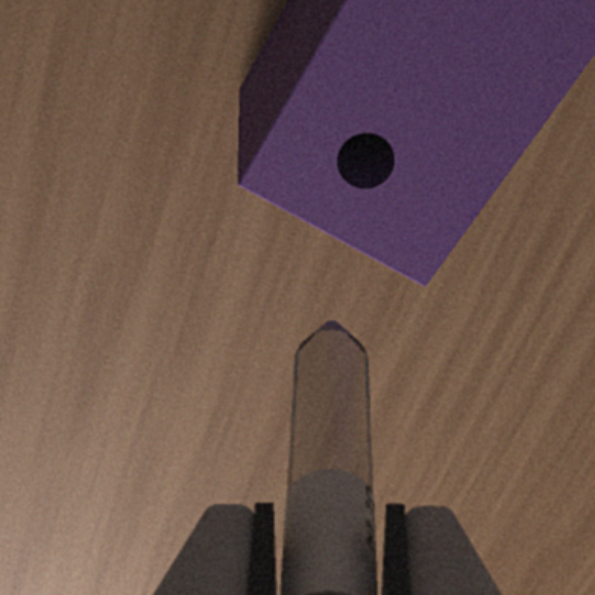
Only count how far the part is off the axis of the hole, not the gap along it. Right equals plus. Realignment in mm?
8.1 mm
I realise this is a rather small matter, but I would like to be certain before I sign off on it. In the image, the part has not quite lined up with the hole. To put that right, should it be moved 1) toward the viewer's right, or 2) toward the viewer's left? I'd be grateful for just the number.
1
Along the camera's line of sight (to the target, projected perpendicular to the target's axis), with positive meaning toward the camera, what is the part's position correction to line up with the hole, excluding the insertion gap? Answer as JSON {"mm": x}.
{"mm": -3.4}
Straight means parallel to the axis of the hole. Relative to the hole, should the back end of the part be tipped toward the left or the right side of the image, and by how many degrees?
Toward the right side, 3 degrees
